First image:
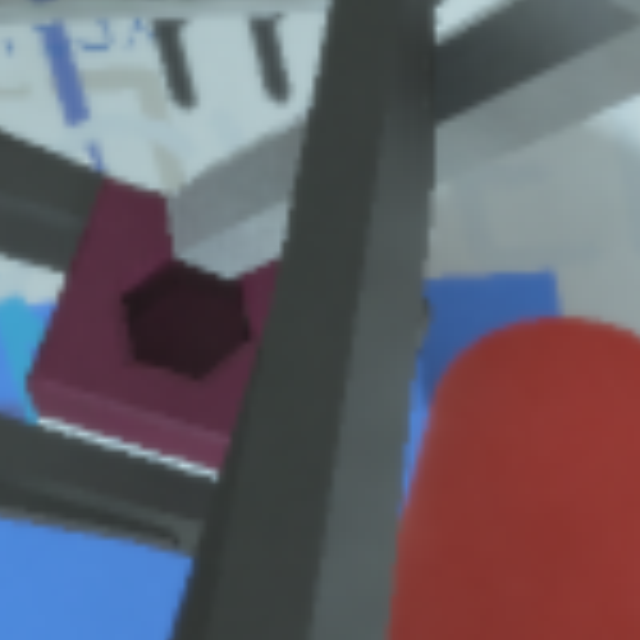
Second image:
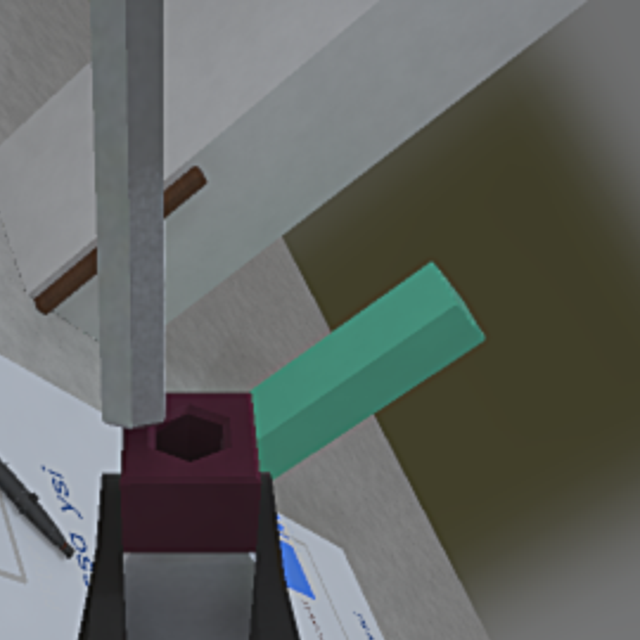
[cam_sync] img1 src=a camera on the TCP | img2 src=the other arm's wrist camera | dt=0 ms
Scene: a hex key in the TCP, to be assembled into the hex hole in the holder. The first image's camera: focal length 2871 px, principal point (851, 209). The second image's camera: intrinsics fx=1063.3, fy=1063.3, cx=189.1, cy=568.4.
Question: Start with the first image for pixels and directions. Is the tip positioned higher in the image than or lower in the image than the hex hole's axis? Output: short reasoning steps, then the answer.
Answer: Tip at (218, 222), hex hole at (186, 314)
Gap along the axis ≈ 1.1 mm
Pushed straight in, it lands at (218, 229)
Its miss has a component of 86.3 px toward the top of the picture
Scale that way ≈ 21.64 px/mm
Offset = 86.3 / 21.64 = 4.0 mm
Answer: higher

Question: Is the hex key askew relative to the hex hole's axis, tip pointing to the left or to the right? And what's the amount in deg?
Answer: 18 degrees left

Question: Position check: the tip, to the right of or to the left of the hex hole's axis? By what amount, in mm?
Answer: 1.1 mm right

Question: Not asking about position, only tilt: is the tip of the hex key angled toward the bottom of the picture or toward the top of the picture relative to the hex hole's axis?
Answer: up
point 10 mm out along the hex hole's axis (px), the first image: (179, 255)
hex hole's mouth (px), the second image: (189, 432)
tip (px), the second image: (133, 419)
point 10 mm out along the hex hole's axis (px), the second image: (191, 315)
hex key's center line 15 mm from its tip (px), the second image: (130, 207)
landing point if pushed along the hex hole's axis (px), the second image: (134, 432)

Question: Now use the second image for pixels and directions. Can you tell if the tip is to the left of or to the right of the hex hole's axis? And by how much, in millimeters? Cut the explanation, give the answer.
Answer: 4.1 mm left

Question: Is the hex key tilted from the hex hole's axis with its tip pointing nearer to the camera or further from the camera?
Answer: nearer
